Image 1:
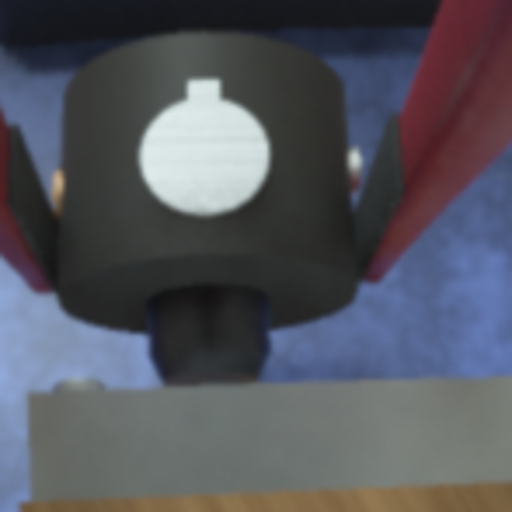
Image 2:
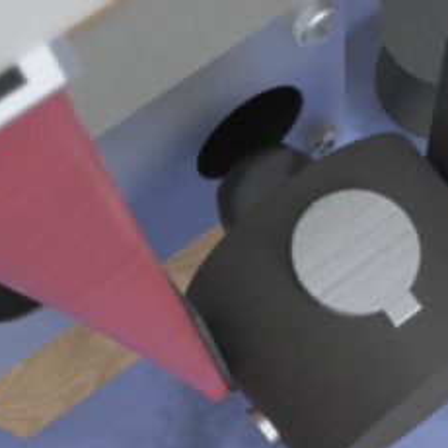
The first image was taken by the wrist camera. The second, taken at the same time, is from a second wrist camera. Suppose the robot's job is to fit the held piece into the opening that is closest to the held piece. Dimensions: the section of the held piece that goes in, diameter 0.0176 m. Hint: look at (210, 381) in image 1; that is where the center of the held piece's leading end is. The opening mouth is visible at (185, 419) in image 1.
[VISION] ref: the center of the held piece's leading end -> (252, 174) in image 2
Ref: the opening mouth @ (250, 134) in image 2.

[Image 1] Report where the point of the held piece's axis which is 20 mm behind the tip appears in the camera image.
(206, 247)
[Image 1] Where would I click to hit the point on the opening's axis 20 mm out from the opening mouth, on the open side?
(182, 283)
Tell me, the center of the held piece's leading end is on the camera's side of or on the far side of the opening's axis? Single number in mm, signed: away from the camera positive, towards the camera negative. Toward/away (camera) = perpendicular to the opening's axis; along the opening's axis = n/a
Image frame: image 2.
-0.7
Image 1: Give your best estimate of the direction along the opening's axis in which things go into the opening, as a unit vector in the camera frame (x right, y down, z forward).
[0.05, 0.99, -0.12]
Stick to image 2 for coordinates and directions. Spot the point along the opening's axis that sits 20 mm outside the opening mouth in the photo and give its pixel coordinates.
(331, 236)
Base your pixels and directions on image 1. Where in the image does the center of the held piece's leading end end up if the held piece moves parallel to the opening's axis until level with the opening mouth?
(211, 418)
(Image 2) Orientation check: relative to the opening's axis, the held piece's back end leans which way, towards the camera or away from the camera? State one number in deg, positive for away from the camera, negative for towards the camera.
0
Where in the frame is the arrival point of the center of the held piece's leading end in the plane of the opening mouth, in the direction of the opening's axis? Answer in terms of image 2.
(231, 147)
